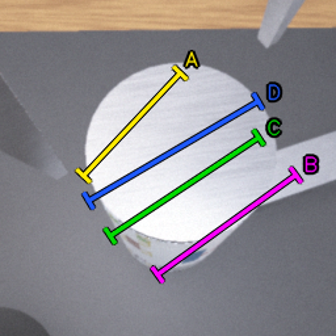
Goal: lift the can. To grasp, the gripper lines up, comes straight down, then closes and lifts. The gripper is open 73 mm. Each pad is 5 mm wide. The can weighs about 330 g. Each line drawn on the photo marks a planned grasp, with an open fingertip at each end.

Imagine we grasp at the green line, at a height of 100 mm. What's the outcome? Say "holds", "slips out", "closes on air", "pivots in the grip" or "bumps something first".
holds
